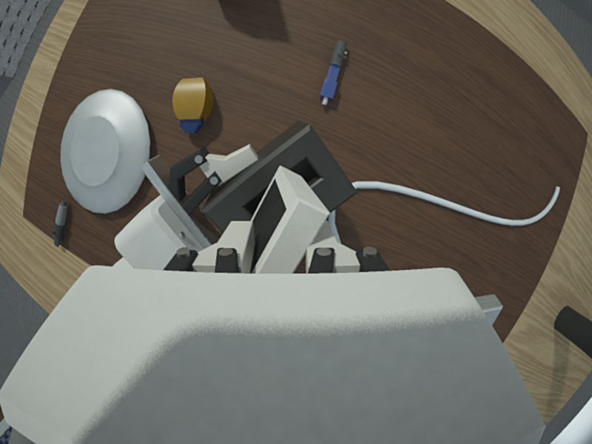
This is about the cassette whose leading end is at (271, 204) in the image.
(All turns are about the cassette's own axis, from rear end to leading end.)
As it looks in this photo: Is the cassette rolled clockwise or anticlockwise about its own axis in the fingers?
clockwise

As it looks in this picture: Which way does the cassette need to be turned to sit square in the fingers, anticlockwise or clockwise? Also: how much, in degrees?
30 deg anticlockwise

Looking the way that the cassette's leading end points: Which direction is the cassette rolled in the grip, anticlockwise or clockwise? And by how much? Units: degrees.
30 deg clockwise

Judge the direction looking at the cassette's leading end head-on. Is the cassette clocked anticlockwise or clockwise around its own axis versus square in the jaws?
anticlockwise
